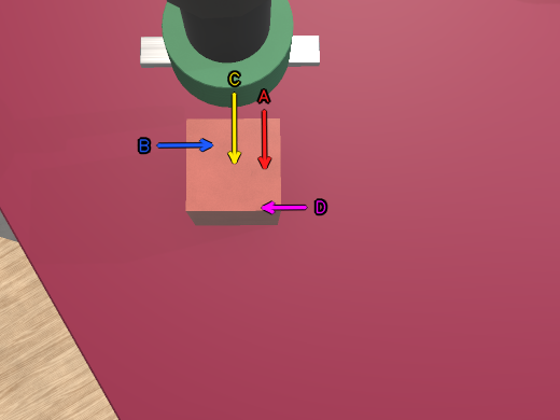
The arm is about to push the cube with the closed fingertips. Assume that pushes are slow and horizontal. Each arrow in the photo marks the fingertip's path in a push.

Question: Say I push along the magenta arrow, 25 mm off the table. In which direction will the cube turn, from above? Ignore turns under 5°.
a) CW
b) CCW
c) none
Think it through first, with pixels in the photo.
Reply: The push goes from (305, 207) to (264, 207).
In the photo, it goes mostly left.
The center of mass is at (235, 175).
The push's line passes below the center of mass.
Pushing left, below the center of mass, turns it clockwise.
Answer: a
